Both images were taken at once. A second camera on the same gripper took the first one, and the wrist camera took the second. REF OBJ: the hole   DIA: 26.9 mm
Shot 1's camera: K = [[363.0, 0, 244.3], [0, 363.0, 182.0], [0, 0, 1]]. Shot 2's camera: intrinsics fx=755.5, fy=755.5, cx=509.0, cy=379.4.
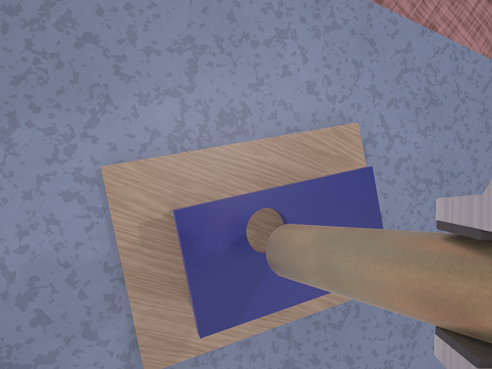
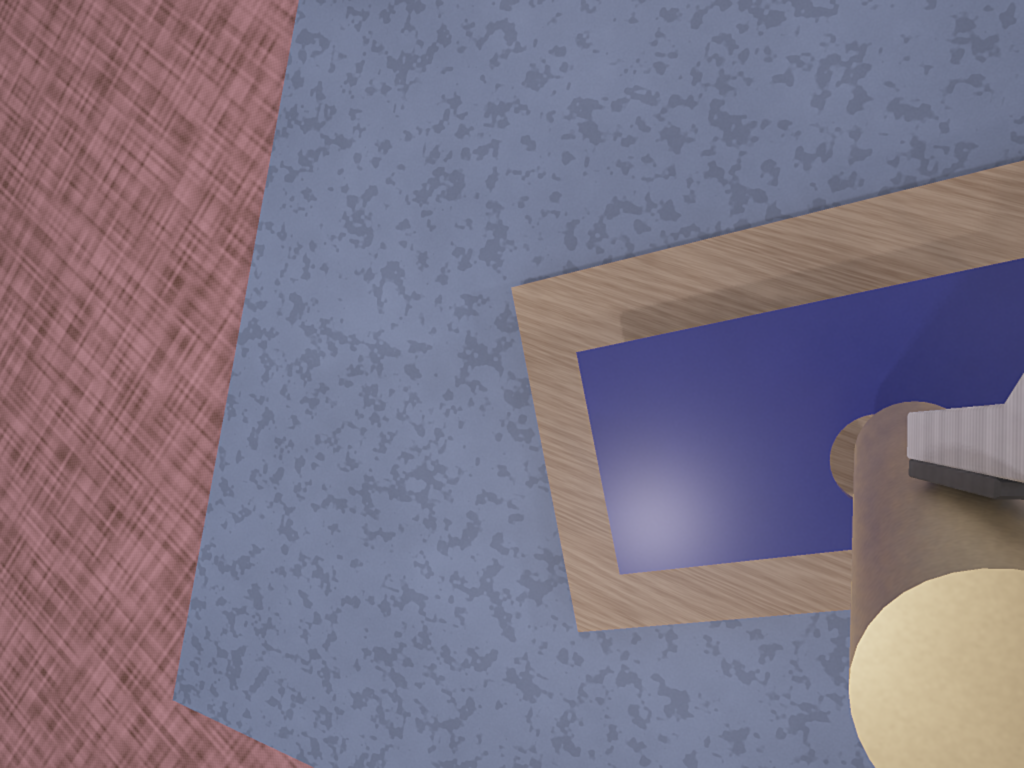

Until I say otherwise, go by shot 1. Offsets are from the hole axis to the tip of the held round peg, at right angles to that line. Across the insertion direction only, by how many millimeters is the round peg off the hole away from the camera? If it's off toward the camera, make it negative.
-1 mm
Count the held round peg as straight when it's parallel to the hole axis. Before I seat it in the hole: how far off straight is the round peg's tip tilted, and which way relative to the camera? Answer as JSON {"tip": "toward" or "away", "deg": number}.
{"tip": "toward", "deg": 4}
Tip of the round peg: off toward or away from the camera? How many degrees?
Toward, 4°
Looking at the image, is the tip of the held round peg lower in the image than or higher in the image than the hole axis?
lower
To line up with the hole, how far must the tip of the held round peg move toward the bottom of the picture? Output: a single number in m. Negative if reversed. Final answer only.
-0.007
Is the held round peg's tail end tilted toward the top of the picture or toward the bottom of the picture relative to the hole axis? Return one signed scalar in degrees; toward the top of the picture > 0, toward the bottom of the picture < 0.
5
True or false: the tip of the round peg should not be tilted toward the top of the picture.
False
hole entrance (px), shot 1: [268, 230]
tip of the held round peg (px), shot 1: [289, 250]
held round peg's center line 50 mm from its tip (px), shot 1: [361, 263]
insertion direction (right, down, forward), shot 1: [-0.33, 0.01, 0.94]
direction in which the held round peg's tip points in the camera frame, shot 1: [-0.42, 0.07, 0.91]
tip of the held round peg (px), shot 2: [915, 456]
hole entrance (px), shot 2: [881, 461]
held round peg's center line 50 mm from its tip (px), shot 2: [934, 508]
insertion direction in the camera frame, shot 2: [0.33, -0.03, 0.94]
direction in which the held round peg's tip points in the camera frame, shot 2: [0.42, -0.09, 0.90]
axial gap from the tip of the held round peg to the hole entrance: 0.033 m
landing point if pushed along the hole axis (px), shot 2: [893, 440]
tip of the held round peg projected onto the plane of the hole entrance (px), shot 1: [263, 241]
